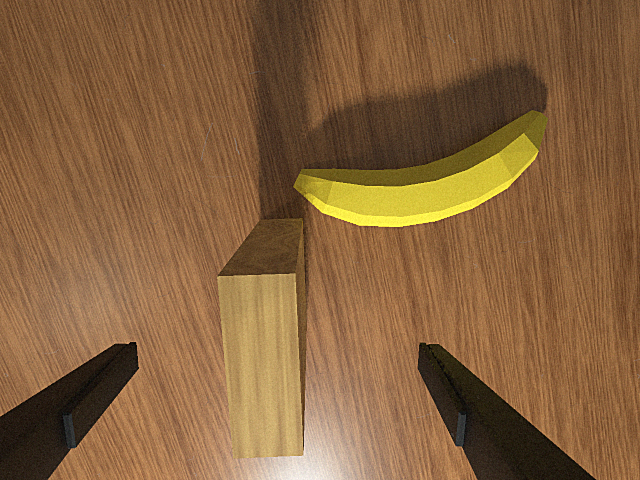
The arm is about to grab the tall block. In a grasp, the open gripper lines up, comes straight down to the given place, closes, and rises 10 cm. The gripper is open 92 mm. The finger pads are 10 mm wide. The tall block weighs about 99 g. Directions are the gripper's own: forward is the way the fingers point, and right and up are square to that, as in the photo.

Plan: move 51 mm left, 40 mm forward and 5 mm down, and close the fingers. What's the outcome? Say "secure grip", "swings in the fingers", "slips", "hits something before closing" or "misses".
hits something before closing

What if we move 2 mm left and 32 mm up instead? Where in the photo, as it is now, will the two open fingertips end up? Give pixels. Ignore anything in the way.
(123, 261) and (418, 263)

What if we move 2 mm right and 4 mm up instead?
(143, 343) and (424, 344)
